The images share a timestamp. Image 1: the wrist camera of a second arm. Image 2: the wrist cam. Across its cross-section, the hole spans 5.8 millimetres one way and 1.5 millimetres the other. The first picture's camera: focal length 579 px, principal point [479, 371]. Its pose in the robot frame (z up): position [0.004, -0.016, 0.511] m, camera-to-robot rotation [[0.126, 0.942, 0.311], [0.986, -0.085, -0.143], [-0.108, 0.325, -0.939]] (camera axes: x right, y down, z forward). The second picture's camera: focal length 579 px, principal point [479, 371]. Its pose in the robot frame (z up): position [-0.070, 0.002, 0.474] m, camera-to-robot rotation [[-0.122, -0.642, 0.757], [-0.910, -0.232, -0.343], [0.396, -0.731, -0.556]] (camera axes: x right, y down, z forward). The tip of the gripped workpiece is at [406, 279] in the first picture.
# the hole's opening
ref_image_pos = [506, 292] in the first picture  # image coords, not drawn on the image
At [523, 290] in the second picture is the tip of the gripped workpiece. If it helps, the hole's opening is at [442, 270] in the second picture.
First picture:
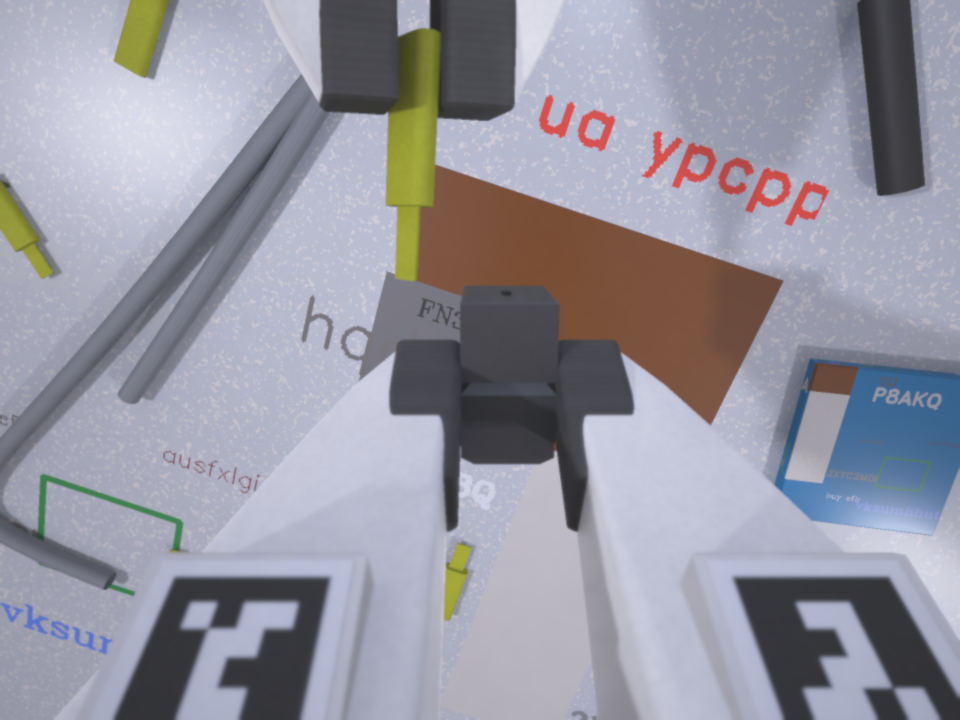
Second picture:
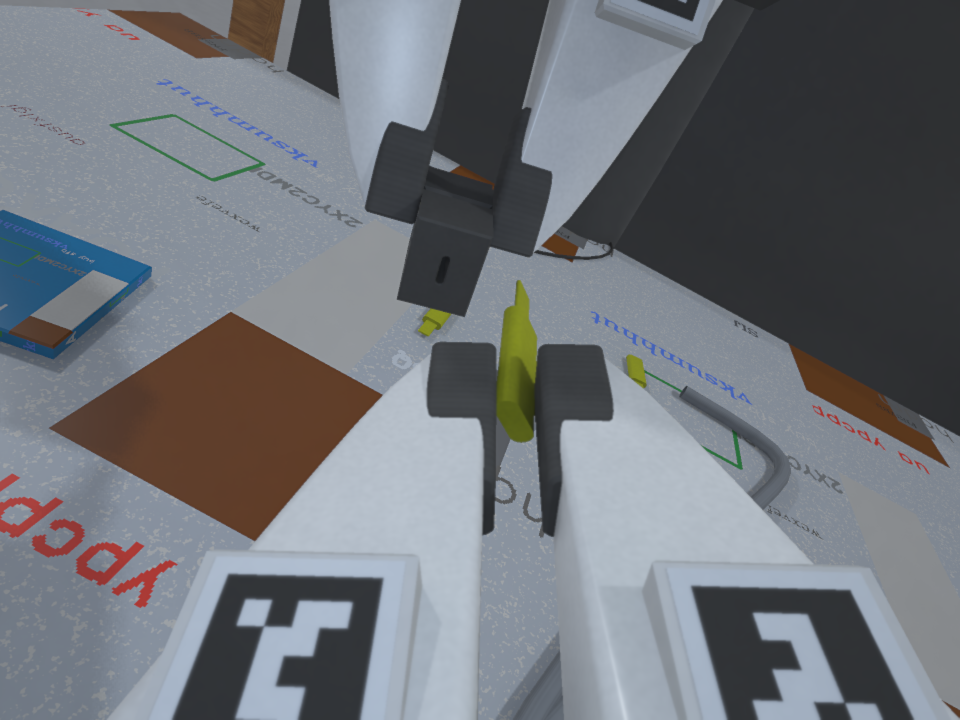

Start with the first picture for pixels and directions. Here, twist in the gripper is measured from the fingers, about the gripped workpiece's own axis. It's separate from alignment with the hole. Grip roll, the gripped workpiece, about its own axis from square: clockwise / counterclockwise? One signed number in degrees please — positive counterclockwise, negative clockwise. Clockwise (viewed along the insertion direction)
24
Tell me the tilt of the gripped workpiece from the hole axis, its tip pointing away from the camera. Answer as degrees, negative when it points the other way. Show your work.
Tip at [406, 279]
30 mm back along its center line: [414, 49]
If it were straight, that would be at [397, 44]
The difference has a component of 4.2 px away from the camera
At about 2.16 px/mm, that's 4.2 / 2.16 = 1.9 mm
Its rear end leans asin(1.9 / 30) = 4° that way, so its tip points towards the camera
=> -4
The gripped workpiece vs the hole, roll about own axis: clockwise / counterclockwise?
counterclockwise
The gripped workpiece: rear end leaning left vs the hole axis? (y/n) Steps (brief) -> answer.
Tip at [406, 279]
30 mm back along its center line: [414, 49]
If it were straight, that would be at [397, 44]
The difference has a component of 15.7 px right
At about 7.74 px/mm, that's 15.7 / 7.74 = 2.0 mm
Its rear end leans asin(2.0 / 30) = 4° that way, so its tip points left
=> no
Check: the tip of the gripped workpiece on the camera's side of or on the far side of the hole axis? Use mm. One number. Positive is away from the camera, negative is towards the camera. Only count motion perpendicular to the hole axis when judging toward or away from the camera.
-1.0
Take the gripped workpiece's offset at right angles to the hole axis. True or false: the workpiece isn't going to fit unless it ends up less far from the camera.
False
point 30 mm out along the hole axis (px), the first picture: [509, 65]
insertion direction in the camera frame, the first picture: [0.00, 0.96, 0.27]
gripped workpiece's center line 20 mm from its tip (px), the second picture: [518, 366]
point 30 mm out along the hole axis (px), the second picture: [429, 383]
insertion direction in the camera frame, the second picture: [0.01, -0.65, 0.76]
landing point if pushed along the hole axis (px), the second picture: [522, 284]
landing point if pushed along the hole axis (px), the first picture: [406, 294]
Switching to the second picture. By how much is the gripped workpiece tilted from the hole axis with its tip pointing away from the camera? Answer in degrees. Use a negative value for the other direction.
-3
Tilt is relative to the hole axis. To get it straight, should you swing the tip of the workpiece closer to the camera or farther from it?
farther
